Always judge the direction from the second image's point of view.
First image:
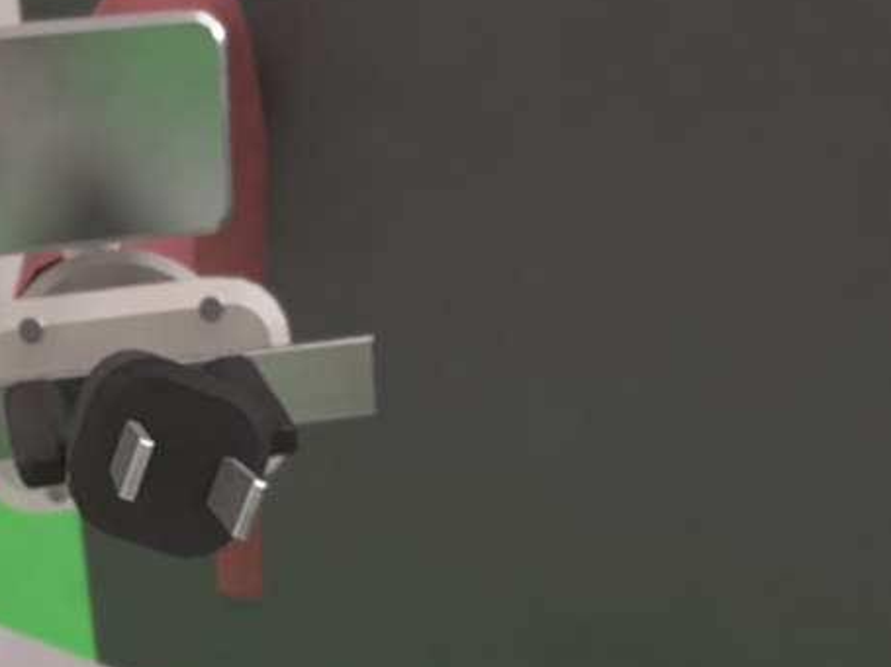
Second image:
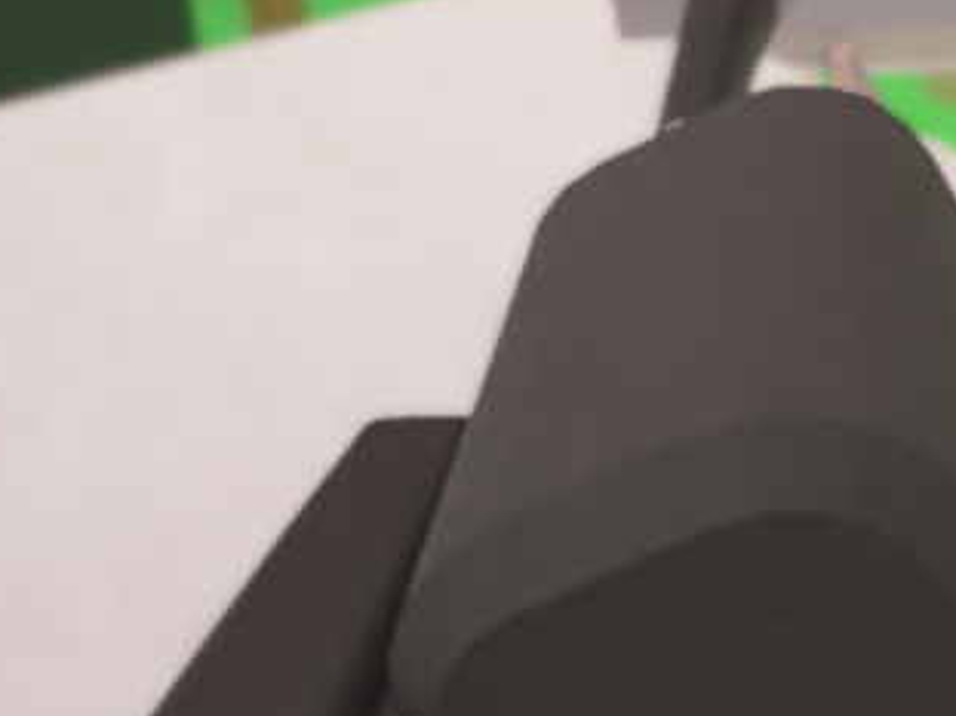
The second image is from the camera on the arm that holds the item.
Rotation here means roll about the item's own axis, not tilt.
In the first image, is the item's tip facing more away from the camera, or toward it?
Toward
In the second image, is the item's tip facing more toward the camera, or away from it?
Away
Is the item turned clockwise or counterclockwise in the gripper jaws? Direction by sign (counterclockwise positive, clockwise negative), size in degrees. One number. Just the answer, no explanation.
27
